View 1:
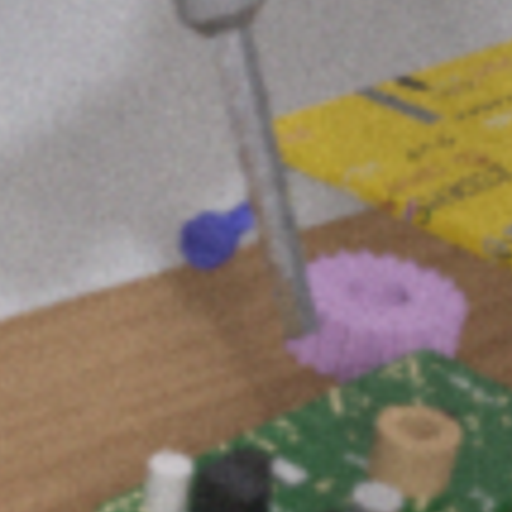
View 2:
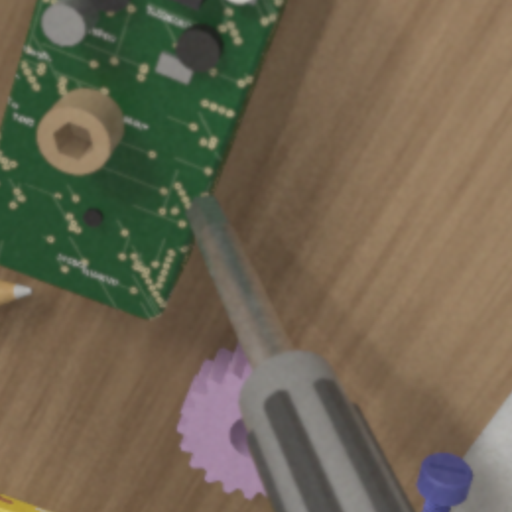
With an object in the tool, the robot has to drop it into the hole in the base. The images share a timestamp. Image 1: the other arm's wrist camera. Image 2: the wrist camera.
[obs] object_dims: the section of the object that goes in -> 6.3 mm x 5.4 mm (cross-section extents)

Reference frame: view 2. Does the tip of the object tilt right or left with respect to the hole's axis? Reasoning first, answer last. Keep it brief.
Tip at [203, 209]
50 mm back along its center line: [286, 388]
If it were straight, that would be at [115, 388]
The difference has a component of 160.9 px right
At about 7.7 px/mm, that's 160.9 / 7.7 = 20.9 mm
Its rear end leans asin(20.9 / 50) = 25° that way, so its tip points left
Answer: left

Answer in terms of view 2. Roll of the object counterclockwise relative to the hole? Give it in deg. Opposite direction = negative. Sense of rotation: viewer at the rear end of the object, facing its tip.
+18

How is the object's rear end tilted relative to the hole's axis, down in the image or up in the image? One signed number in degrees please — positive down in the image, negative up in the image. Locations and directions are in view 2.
+3

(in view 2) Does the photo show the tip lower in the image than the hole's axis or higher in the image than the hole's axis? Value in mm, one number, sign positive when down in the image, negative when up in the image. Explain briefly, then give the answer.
Tip at [203, 209], hole at [73, 141]
Gap along the axis ≈ 4.6 mm
Pushed straight in, it lands at [210, 197]
Its miss has a component of 54.8 px down in the image
Scale that way ≈ 5.48 px/mm
Offset = 54.8 / 5.48 = 10.0 mm
Answer: +10.0

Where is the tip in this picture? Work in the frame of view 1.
[302, 332]

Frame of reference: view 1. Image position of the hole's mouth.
[419, 427]

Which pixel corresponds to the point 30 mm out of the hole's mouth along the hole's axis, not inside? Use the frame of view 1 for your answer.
[468, 246]

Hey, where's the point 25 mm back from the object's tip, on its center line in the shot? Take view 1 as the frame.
[264, 179]

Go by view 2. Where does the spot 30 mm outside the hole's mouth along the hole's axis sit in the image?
[5, 225]

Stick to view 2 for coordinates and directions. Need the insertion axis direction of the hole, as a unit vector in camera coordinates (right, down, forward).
[0.03, -0.44, 0.90]

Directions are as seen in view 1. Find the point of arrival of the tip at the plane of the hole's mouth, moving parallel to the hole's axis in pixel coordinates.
[296, 358]
